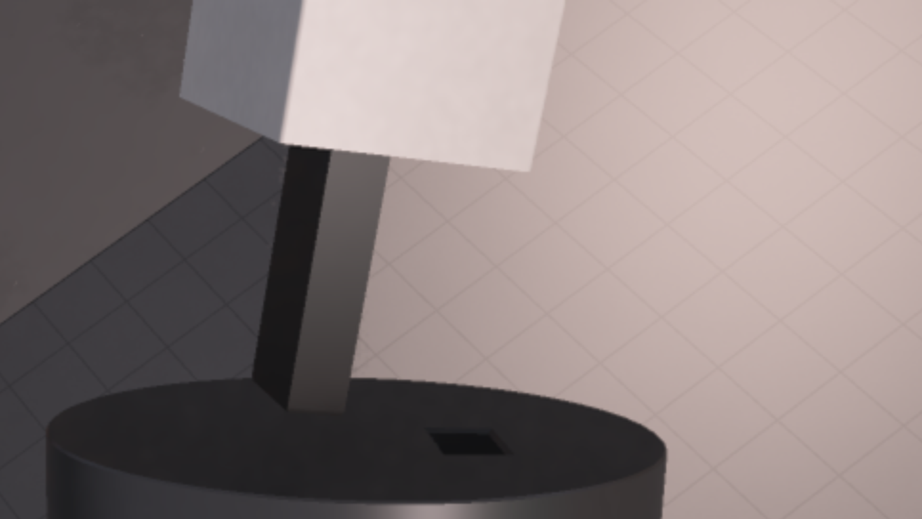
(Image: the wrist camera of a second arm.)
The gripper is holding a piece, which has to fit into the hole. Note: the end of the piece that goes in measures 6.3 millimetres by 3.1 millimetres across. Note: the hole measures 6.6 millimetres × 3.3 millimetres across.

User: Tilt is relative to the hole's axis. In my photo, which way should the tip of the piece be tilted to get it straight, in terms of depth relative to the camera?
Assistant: Toward the camera
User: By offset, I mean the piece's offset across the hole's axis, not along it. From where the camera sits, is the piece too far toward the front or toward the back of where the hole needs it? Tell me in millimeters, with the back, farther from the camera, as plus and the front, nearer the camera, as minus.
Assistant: -3 mm
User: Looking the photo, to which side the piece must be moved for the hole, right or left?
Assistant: Right
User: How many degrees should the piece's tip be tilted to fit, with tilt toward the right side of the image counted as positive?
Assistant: 8°
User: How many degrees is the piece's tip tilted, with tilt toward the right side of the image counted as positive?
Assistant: -8°
